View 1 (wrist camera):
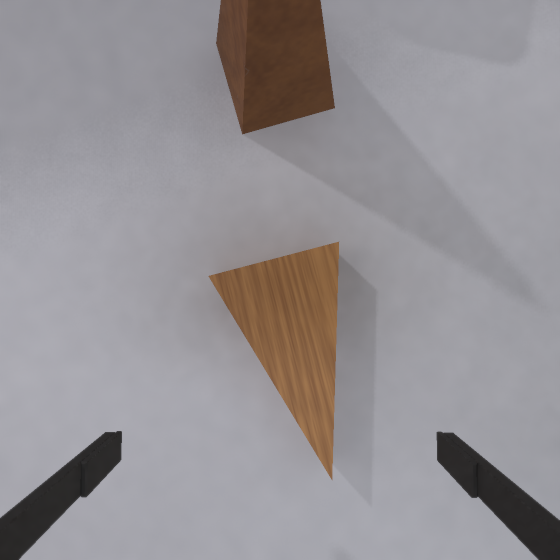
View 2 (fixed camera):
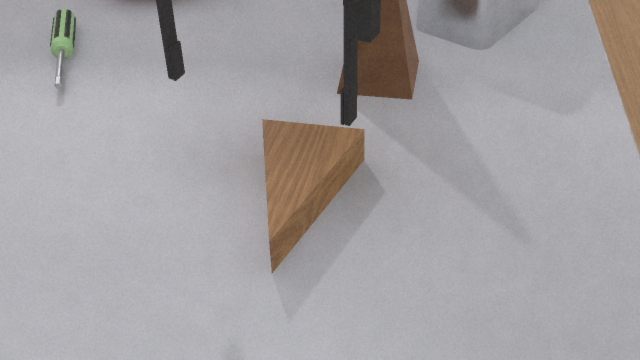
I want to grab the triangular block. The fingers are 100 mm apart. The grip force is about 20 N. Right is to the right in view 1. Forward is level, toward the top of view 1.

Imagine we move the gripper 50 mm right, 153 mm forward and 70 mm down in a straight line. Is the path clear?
No
